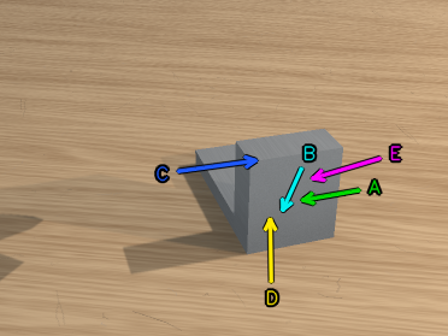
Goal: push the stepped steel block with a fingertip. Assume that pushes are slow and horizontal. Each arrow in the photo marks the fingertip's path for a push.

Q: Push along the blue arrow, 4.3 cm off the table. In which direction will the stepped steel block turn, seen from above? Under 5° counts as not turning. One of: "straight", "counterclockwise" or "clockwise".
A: counterclockwise
